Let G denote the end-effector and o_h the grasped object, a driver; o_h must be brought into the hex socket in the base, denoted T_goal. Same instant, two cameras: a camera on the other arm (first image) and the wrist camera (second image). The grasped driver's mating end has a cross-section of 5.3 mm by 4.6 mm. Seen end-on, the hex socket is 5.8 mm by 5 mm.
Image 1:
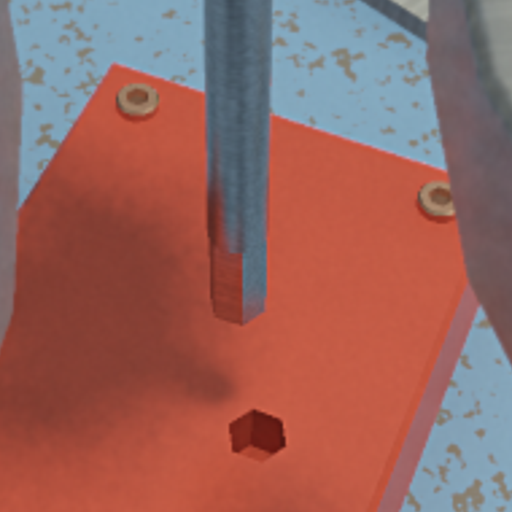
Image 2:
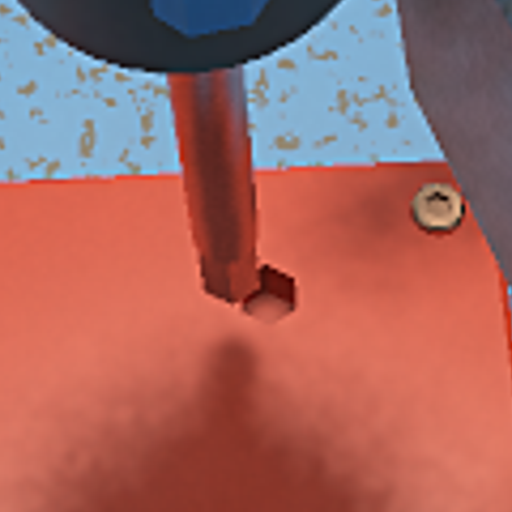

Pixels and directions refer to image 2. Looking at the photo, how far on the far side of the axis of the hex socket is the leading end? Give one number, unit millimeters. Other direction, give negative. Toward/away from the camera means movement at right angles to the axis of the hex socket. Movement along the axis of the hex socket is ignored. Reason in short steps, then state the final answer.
Image 2: leading end at [230, 275], hex socket at [267, 294]
Image 1: leading end at [237, 305], hex socket at [257, 435]
Let g be the gap along the axis, d the offset away from image 2's camera, and s the offset to the right in image 2
s ≈ -3.1 mm
In image 2 it looks 1.5 mm out along the axis: 0.38 g + 0.93 d + 0.02 s = 1.5
In image 1 it looks 11.0 mm out along the axis: 0.54 g - 0.29 d - 0.79 s = 11.0
Solving: g = 13.7 mm, d = -3.9 mm
So: -3.9
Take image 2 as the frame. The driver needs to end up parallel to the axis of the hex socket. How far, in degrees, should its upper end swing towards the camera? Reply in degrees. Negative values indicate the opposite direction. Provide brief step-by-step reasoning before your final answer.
If it were straight, the driver would be seen about 23° from end-on
It's seen about 20° from end-on
Its upper end leans 23 - 20 = 3° closer to the camera, so its leading end points farther from the camera
So: -3
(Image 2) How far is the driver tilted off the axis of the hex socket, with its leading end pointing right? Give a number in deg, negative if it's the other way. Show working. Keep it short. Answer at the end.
Leading end at [230, 275]
30 mm back along its center line: [212, 127]
If it were straight, that would be at [224, 107]
The difference has a component of 12.7 px left
At about 14.23 px/mm, that's 12.7 / 14.23 = 0.9 mm
Its upper end leans asin(0.9 / 30) = 2° that way, so its leading end points right
So: 2
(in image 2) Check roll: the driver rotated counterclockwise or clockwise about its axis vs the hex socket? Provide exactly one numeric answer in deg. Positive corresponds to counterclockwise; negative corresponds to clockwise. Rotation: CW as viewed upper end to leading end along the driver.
1
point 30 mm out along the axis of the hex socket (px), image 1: [273, 231]
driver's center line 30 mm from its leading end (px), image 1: [237, 58]
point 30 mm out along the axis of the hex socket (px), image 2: [267, 143]
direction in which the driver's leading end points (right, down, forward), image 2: [0.07, 0.55, 0.83]
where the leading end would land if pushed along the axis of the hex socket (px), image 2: [233, 337]
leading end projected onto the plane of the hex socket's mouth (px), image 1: [232, 393]
